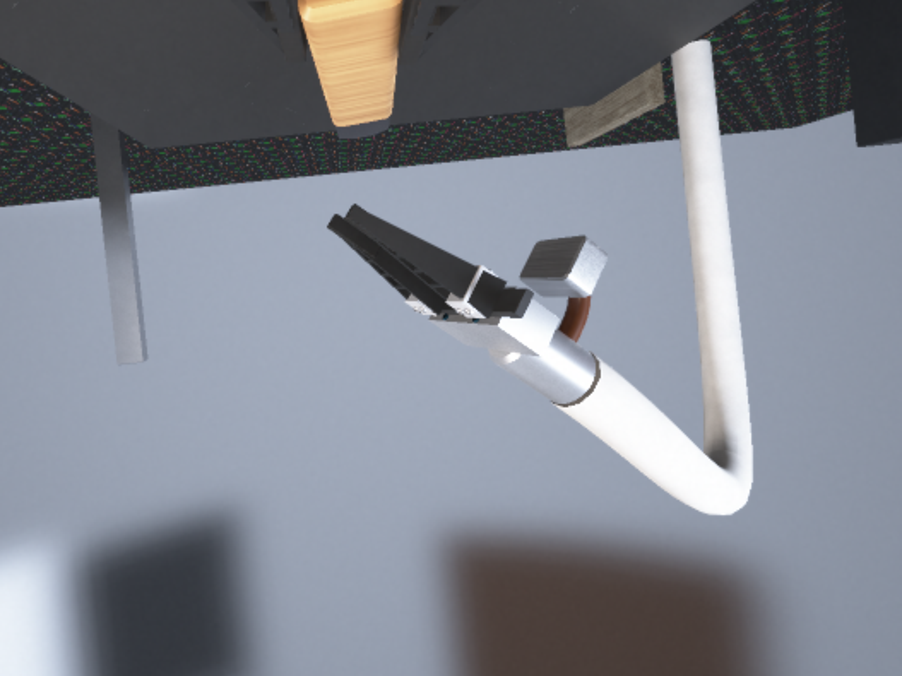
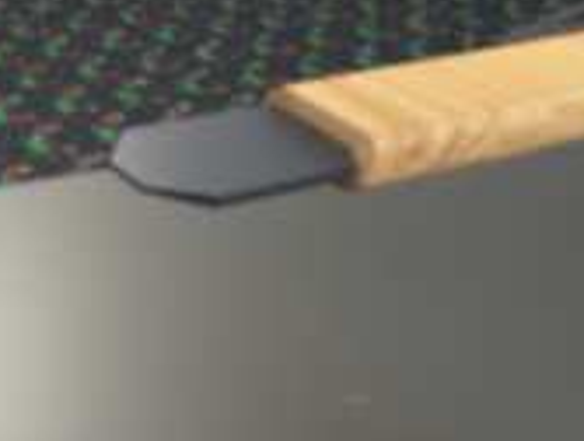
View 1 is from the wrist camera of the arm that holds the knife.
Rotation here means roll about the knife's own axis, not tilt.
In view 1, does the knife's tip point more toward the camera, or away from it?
Away
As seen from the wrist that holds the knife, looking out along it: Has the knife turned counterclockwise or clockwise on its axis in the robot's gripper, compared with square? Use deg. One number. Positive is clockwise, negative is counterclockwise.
-11
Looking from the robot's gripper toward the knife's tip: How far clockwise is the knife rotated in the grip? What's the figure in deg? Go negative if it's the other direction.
-11
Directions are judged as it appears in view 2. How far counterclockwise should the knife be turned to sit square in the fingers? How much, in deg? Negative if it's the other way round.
+11
